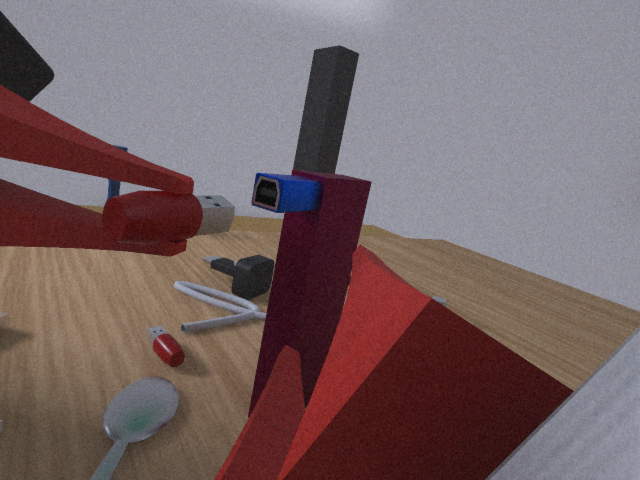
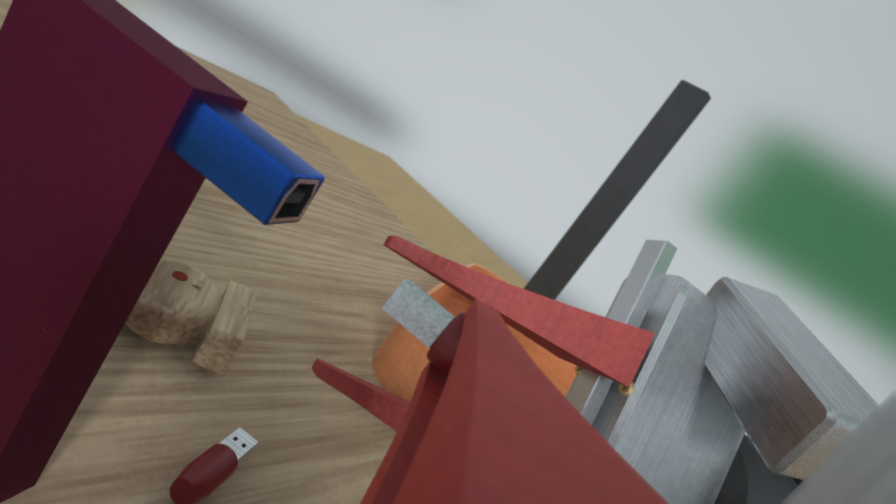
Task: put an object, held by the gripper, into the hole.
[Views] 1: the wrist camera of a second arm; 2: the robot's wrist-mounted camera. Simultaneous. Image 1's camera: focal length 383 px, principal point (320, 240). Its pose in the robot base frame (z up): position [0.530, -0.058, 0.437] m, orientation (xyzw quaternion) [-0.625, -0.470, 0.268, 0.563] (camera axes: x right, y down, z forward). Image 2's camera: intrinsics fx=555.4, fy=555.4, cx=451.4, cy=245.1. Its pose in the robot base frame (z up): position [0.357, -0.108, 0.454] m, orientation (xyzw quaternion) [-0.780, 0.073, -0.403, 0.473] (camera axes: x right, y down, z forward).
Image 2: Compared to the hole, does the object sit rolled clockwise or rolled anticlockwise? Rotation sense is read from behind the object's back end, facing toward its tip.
clockwise

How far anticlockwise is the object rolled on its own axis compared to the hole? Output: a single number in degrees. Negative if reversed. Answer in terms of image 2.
-18

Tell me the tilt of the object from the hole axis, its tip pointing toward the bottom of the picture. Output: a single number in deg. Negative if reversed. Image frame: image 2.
-2

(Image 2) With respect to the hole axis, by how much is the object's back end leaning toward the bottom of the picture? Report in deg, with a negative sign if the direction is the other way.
+2

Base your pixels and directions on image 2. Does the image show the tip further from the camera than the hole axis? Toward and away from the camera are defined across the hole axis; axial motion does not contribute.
yes

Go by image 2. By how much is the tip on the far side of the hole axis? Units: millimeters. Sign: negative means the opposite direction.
+7

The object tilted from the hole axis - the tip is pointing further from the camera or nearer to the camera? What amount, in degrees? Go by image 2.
1° further
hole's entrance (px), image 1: (266, 192)
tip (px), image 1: (224, 212)
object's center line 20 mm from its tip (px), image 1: (159, 216)
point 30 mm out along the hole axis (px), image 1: (196, 191)
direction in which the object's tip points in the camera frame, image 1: [0.52, -0.11, 0.85]
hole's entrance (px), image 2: (296, 200)
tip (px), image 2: (397, 293)
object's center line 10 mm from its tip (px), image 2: (436, 326)
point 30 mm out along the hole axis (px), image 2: (419, 297)
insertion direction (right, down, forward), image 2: [-0.79, -0.60, 0.16]
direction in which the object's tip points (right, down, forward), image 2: [-0.77, -0.61, 0.18]
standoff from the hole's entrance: 25 mm
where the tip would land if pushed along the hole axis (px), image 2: (301, 217)
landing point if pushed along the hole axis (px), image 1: (278, 209)

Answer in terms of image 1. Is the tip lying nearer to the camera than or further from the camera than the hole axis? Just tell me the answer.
nearer

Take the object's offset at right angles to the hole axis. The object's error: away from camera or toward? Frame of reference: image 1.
Toward the camera.
